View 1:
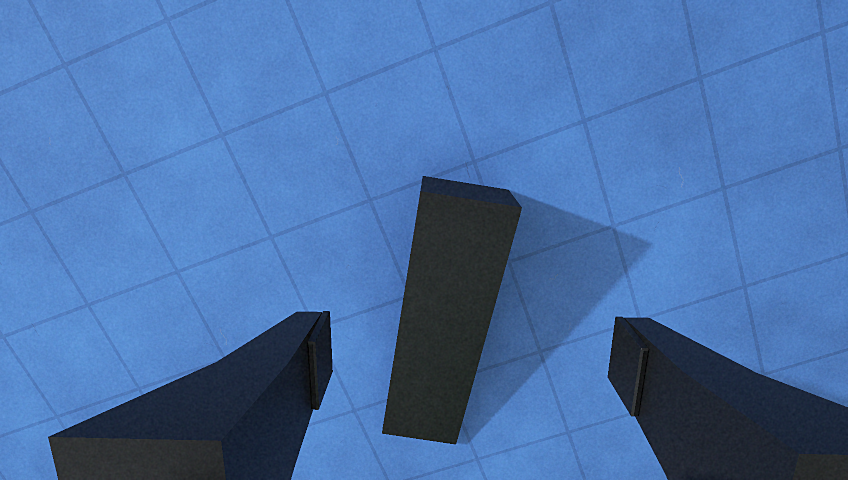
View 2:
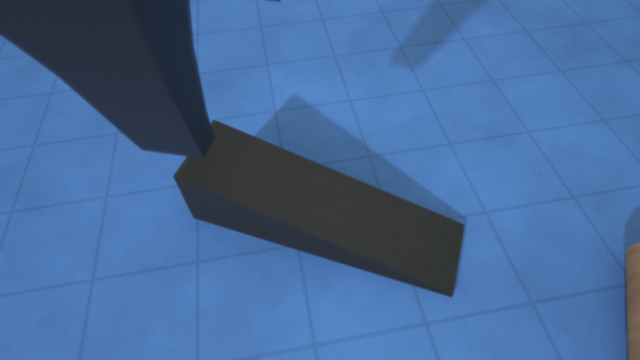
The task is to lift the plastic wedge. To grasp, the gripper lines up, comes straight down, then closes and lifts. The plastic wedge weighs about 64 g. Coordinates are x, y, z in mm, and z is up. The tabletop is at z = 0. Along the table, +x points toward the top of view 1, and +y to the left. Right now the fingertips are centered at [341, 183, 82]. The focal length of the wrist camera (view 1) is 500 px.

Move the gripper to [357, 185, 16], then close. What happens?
It's held firmly, and lifts cleanly.
